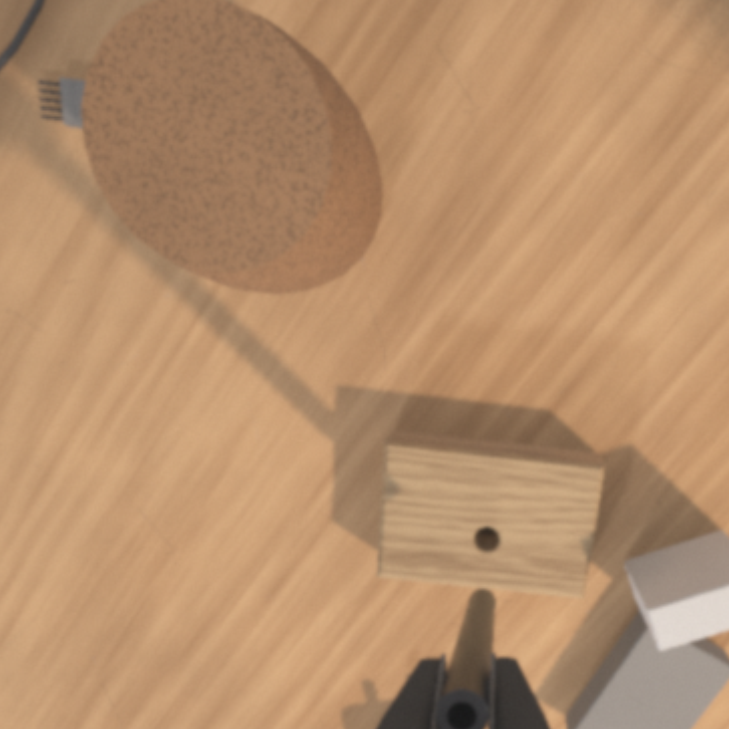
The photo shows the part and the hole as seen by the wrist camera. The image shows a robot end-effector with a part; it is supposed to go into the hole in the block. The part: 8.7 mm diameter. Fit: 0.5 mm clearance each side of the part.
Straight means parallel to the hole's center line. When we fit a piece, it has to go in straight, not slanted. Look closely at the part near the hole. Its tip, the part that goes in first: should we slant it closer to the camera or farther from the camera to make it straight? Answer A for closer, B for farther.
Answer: A
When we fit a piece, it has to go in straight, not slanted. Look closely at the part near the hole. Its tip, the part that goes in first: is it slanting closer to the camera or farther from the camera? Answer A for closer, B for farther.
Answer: B
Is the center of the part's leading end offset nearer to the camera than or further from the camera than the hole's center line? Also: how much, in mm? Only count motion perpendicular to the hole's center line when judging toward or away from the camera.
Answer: 9 mm further
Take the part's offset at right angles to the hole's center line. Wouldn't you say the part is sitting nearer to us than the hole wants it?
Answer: No
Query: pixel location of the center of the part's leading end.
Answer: [482, 601]
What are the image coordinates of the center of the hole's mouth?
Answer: [486, 539]
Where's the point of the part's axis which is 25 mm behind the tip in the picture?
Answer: [480, 614]
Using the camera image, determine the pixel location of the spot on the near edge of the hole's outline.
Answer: [487, 526]
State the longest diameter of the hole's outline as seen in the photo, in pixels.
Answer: 26
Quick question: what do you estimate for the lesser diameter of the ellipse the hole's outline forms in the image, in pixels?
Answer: 25
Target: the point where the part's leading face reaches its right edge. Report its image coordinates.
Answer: [495, 602]
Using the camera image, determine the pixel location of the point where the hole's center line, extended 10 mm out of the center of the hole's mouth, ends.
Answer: [485, 547]
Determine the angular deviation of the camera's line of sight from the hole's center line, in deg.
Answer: 17
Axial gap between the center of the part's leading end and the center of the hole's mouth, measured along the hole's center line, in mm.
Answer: Unclear at this size: about 29 to 57 mm. A closer look would settle it.
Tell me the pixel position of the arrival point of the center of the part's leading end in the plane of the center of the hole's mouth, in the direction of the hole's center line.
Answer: [485, 561]
